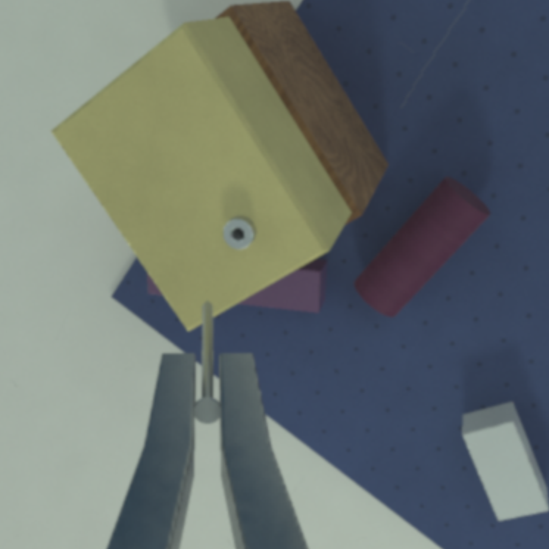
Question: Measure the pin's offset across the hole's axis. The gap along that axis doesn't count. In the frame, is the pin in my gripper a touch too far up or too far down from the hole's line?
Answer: down

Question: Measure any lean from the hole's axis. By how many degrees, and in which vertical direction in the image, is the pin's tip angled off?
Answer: 1.7° up

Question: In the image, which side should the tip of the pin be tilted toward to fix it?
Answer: Right

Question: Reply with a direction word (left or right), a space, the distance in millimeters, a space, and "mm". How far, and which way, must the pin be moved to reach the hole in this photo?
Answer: left 5.7 mm

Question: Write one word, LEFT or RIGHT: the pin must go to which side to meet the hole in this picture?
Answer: LEFT
